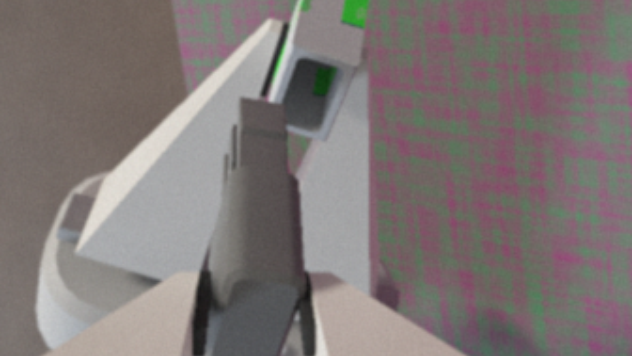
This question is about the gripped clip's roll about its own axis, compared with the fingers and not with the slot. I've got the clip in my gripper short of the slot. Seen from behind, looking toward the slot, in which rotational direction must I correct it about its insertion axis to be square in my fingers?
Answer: Counter-clockwise
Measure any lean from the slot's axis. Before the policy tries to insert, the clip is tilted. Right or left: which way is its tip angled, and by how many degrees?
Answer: Left, 9.4 degrees
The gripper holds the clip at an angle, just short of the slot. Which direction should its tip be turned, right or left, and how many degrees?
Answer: Right, 9.4 degrees
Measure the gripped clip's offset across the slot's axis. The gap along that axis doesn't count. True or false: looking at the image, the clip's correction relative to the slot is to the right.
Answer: True
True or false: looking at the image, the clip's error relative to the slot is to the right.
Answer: False
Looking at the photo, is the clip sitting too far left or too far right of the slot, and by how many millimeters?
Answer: Too far left, 8 mm
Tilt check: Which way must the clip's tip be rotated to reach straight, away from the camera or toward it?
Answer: The tip must be rotated 5.2° toward the camera.
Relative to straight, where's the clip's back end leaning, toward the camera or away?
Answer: It's leaning toward the camera.
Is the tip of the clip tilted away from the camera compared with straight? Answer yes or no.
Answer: yes
